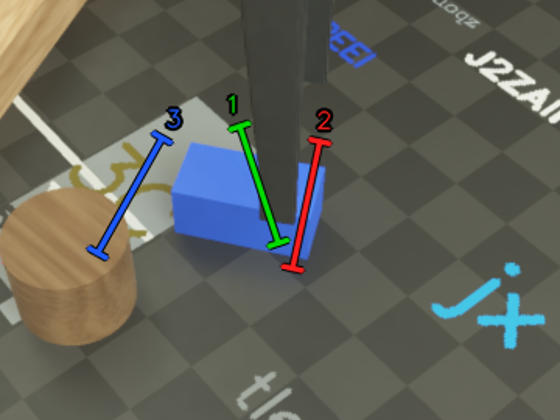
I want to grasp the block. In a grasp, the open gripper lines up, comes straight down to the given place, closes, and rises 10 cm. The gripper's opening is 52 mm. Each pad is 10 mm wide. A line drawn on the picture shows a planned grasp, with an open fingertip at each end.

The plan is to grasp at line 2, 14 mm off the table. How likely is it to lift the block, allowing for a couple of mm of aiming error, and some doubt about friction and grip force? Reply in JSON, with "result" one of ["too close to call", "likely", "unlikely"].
{"result": "likely"}
